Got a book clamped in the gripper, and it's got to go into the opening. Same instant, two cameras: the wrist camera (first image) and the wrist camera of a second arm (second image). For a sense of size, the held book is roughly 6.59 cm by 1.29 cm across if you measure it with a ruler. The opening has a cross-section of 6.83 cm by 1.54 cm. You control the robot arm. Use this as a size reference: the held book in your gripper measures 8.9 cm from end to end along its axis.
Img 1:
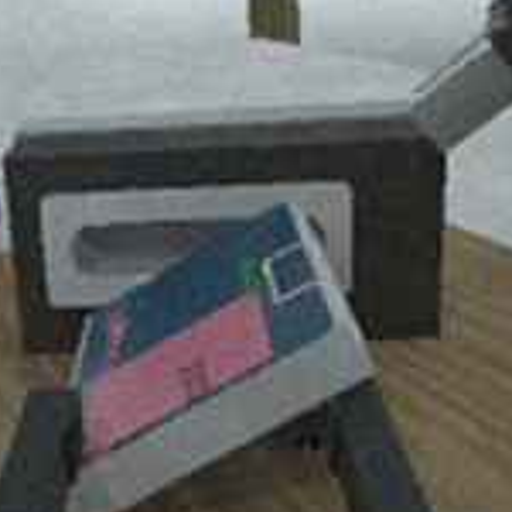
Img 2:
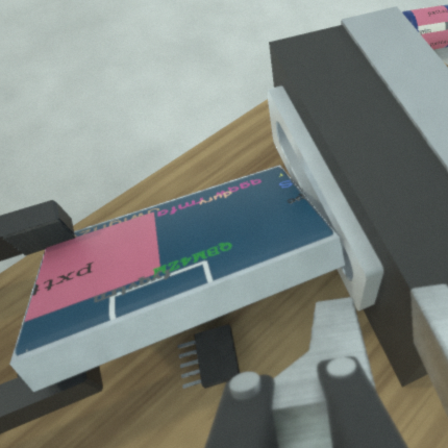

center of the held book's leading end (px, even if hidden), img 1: x=196, y=276
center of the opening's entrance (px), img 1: x=197, y=248
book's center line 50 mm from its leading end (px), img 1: x=200, y=349
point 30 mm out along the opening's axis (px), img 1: x=199, y=285
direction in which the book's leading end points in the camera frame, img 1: [0.02, -0.33, 0.94]
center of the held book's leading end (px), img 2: x=307, y=207
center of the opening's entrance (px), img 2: x=310, y=195
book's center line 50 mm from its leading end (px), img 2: x=170, y=256
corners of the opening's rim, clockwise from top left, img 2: x=275, y=115, x=353, y=266, x=350, y=285, x=278, y=142
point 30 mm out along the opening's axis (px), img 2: x=228, y=224
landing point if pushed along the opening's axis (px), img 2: x=310, y=206
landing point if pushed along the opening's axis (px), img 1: x=196, y=274
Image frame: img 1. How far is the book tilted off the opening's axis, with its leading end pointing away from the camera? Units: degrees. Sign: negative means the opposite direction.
0
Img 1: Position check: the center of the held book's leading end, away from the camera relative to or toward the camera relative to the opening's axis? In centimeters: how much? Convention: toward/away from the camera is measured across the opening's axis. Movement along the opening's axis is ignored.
away, 0.7 cm
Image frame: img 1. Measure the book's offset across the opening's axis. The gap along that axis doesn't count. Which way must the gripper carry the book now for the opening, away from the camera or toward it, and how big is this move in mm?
Toward the camera, 7 mm.
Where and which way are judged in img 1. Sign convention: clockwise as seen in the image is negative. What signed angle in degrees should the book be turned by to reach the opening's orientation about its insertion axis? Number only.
-29
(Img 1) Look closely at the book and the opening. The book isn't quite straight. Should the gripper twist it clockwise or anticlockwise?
clockwise
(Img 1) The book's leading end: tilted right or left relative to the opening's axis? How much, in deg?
0 degrees
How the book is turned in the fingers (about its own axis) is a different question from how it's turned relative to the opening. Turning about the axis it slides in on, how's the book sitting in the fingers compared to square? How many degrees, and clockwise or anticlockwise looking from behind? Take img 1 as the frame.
29 degrees anticlockwise
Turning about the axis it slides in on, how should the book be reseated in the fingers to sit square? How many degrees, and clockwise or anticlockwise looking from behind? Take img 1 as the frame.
29 degrees clockwise
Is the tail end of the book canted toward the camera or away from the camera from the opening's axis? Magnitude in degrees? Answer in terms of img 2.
0 degrees
